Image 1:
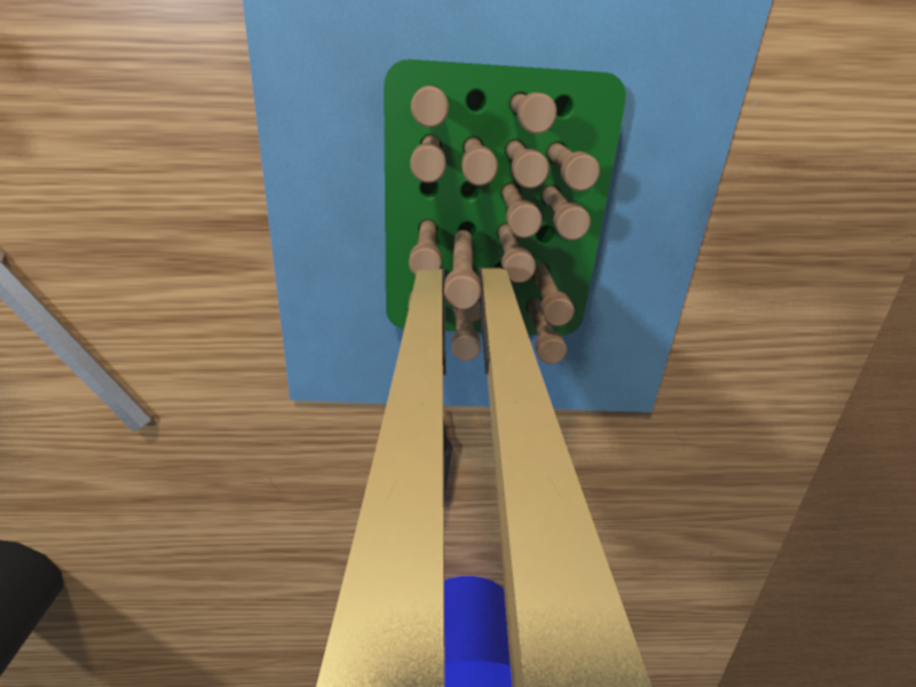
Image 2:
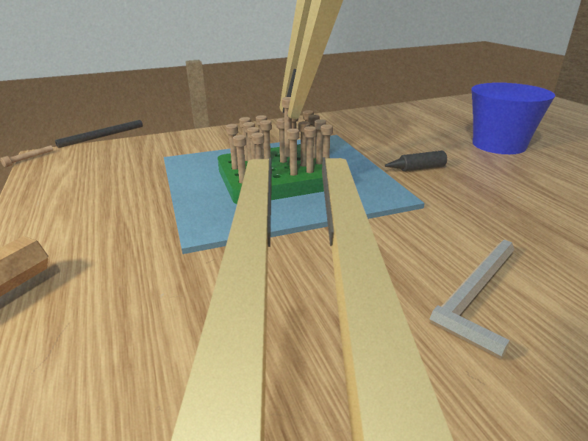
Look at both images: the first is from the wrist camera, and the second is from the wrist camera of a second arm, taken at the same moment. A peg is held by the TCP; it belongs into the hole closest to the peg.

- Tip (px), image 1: (463, 238)
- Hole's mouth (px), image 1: (467, 231)
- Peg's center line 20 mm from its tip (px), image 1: (462, 259)
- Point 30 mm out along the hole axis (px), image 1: (471, 260)
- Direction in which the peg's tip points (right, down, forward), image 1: [0.01, -0.48, 0.88]
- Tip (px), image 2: (288, 155)
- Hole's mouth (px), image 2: (288, 167)
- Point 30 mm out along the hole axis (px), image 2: (287, 130)
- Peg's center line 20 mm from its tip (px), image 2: (288, 130)
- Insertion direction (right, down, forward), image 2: [0.01, 0.86, 0.51]
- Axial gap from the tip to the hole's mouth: 10.7 mm
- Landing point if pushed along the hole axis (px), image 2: (288, 168)
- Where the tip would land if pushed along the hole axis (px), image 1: (462, 229)
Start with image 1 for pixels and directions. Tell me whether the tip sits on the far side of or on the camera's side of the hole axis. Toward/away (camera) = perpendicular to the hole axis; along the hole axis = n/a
Camera's side
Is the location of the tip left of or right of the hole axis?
Left
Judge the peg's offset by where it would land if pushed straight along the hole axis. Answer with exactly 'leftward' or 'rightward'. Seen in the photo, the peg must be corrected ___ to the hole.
rightward
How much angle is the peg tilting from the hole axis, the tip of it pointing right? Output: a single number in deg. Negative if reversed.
2
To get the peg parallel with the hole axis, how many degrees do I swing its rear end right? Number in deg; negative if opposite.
2
